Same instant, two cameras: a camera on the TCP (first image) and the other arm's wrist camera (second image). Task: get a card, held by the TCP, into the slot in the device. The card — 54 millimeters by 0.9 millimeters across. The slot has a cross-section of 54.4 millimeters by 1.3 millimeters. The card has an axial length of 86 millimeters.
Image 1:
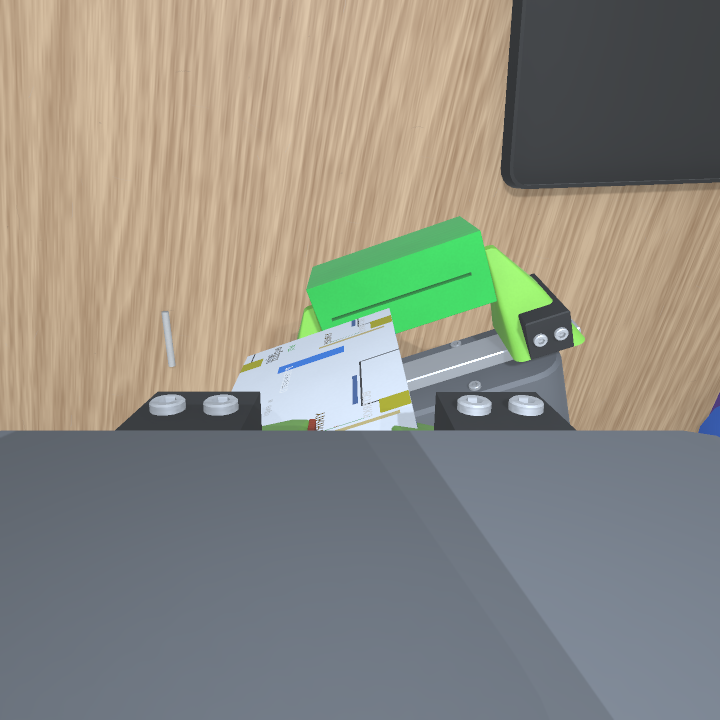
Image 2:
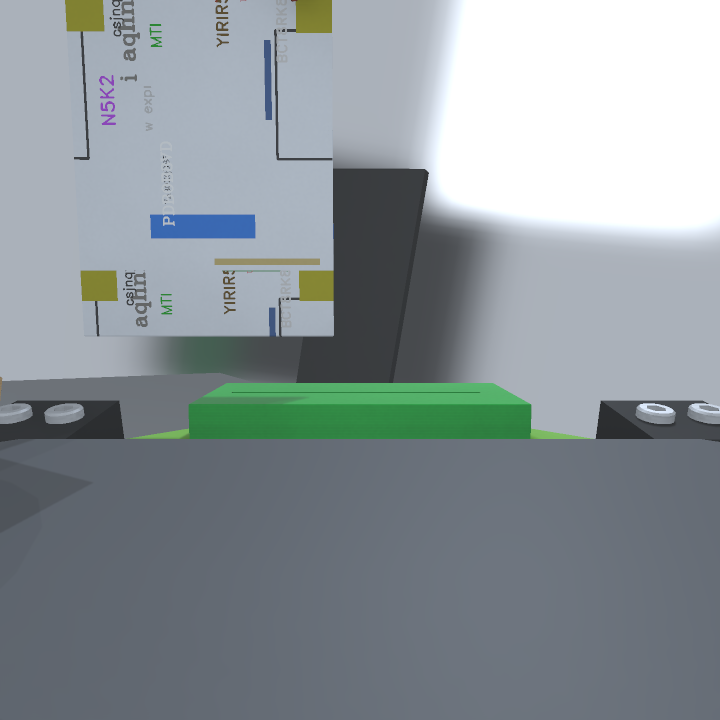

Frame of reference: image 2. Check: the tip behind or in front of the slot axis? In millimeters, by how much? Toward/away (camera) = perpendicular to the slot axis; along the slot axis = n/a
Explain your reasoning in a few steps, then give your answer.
Image 2: tip at (209, 336), slot at (356, 392)
Image 1: tip at (317, 333), slot at (400, 297)
Let g be the gap along the axis, d the offset away from image 2's camera, and s the offset to the right in image 2
s ≈ -31.4 mm
In image 2 it looks 12.2 mm out along the axis: 0.99 g + 0.16 d + 0.02 s = 12.2
In image 1 it looks 2.9 mm out along the axis: 0.3 g - 0.94 d - 0.14 s = 2.9
Solving: g = 12.1 mm, d = 5.4 mm
Answer: Behind, 5.4 mm
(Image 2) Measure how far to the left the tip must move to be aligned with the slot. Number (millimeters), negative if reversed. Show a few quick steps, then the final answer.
Tip at (209, 336), slot at (356, 392)
Gap along the axis ≈ 12.2 mm
Pushed straight in, it lands at (211, 391)
Its miss has a component of 144.4 px to the left
Scale that way ≈ 4.6 px/mm
Offset = 144.4 / 4.6 = 31.4 mm
Answer: -31.4
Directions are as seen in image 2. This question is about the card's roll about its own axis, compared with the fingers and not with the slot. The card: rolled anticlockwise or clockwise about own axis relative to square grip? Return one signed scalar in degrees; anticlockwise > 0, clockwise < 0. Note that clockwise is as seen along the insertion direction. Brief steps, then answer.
Across its tip, its midline runs from (91, 336) to (327, 336)
Square in the fingers, that would run from (118, 334) to (317, 338)
So it's rolled about 20° anticlockwise
Answer: +20
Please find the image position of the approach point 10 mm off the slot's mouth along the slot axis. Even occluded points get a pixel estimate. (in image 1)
(403, 305)
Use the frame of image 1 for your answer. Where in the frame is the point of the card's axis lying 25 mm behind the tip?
(312, 362)
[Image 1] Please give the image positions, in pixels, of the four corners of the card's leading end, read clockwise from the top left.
(251, 355), (385, 309), (386, 311), (252, 357)
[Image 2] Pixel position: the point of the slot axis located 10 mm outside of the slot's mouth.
(356, 346)
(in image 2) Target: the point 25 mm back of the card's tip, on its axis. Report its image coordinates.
(206, 219)
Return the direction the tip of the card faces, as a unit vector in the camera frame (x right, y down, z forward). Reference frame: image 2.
[0.00, 0.99, 0.10]
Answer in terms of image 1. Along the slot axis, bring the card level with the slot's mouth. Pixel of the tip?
(319, 322)
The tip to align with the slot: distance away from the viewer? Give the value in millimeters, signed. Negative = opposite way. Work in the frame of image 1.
-7.8
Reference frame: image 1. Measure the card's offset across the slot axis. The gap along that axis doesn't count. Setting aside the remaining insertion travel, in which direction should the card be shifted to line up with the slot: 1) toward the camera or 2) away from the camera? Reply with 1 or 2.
1
